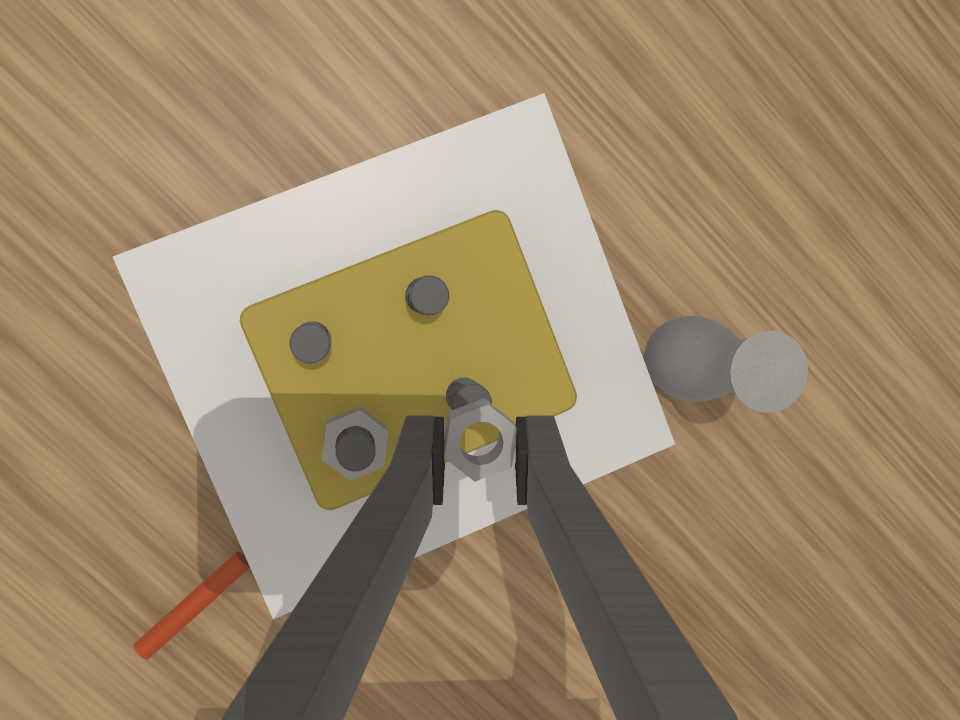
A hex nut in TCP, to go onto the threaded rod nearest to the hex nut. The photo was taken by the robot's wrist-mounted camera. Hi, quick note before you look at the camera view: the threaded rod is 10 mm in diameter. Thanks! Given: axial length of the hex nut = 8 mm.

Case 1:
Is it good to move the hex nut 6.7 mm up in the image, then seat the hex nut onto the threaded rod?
Not yet. Tilt the hex nut's back end 2° right and 4° up in the image, pivoting on its leading end. Then make that move, and slide it straight on.

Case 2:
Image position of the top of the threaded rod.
(473, 403)

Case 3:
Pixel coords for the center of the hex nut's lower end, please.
(477, 435)

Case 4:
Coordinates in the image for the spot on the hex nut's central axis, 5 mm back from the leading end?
(479, 439)

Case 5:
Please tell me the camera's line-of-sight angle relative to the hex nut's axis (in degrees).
14°

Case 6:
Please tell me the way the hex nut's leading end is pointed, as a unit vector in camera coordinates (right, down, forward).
[-0.11, -0.14, 0.98]

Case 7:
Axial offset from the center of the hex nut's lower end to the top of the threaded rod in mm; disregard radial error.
Hard to tell when looking along the axis: about 0 to 17 mm. A look from the side would help.

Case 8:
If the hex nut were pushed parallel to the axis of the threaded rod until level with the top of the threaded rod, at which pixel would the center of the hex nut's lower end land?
(472, 429)
